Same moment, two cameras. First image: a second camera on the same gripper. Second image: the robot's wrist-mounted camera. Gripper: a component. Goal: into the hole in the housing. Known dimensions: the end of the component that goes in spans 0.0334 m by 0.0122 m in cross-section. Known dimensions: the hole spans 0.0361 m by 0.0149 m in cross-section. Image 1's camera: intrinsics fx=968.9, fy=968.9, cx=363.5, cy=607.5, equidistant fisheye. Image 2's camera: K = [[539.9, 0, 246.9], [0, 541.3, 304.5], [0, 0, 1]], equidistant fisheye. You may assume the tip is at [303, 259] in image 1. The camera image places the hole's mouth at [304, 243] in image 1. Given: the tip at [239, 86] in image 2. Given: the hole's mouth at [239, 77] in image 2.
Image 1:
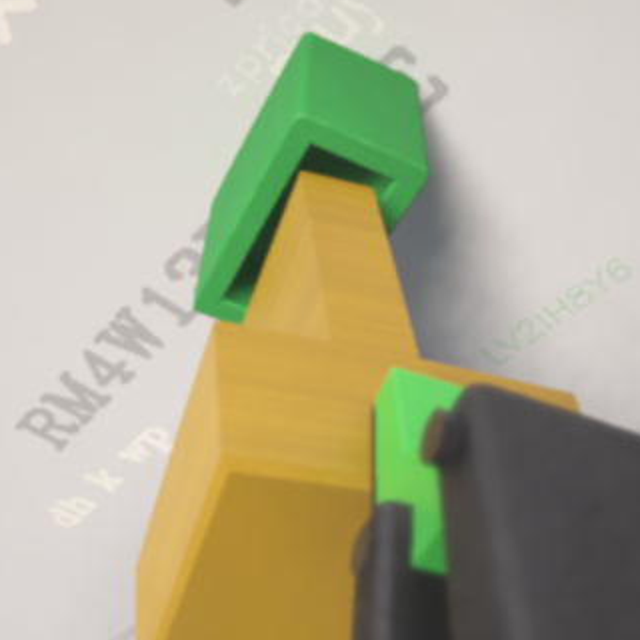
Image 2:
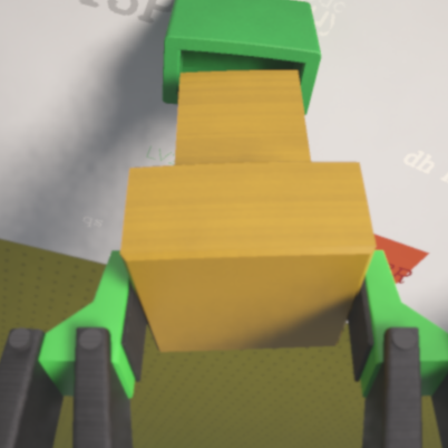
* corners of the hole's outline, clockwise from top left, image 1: [311, 147], [393, 182], [297, 328], [224, 301]
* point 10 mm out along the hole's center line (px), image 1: [302, 277]
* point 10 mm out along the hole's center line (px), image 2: [238, 96]
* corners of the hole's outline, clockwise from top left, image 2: [180, 51], [303, 64], [294, 103], [178, 92]
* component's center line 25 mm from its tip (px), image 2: [241, 147]
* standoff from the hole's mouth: 5.1 mm
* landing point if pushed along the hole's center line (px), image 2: [239, 77]
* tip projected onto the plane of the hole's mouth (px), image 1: [304, 243]
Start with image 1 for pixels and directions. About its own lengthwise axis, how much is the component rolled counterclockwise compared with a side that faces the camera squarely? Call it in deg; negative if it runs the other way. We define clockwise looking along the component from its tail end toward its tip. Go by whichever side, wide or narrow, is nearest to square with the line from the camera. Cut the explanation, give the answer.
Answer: -26
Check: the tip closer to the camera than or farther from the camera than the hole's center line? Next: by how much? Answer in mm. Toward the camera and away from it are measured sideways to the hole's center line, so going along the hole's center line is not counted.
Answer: 0.1 mm closer
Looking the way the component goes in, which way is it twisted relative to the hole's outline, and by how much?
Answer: Counterclockwise, 7°
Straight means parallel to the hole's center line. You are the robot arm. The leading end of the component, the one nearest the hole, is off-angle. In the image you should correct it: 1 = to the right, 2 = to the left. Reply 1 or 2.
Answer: 1
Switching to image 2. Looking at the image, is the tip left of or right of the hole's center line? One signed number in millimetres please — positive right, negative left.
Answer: 0.1
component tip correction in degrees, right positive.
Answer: 2
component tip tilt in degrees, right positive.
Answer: -2
